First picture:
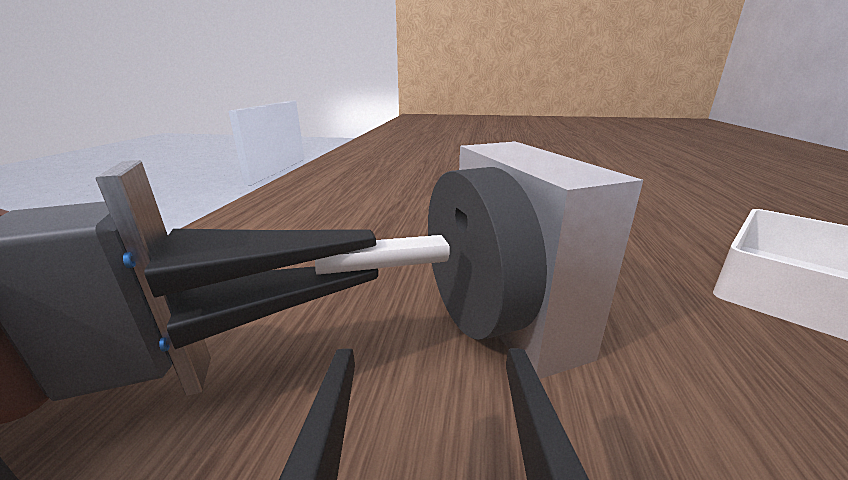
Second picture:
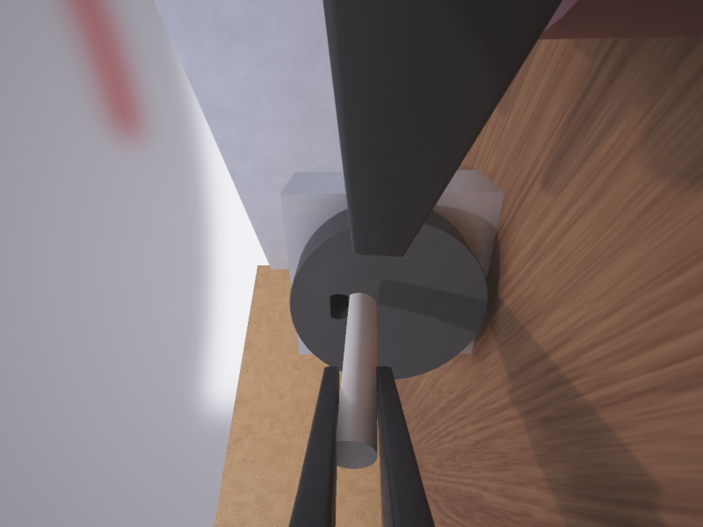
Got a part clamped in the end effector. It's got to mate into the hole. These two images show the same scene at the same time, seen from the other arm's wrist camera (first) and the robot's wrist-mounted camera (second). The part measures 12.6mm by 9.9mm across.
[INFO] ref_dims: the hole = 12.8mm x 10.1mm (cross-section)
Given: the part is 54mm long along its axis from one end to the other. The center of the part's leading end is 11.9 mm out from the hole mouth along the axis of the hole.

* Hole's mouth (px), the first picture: [461, 218]
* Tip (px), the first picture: [444, 247]
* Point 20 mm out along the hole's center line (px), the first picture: [420, 224]
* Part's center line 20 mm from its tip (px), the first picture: [399, 251]
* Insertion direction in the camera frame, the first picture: [0.94, -0.15, 0.32]
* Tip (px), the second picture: [359, 306]
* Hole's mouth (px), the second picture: [339, 306]
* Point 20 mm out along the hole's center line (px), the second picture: [336, 339]
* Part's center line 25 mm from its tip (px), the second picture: [356, 359]
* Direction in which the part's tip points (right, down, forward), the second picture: [0.06, -0.55, 0.83]
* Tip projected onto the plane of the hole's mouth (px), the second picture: [359, 288]
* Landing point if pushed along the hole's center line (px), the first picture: [469, 243]
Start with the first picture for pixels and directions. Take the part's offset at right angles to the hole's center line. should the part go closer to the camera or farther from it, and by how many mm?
farther from the camera, 4 mm
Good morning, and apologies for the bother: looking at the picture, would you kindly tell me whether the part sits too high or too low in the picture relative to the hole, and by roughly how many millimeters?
Too low, by 11 mm
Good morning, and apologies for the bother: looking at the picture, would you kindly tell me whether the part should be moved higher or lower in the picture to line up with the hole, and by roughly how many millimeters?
Higher, by 11 mm
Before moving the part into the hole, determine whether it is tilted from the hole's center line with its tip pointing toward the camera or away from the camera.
Toward
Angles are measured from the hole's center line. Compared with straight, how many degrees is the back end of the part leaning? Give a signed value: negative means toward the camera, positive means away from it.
+3°
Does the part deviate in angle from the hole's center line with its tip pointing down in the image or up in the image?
Down
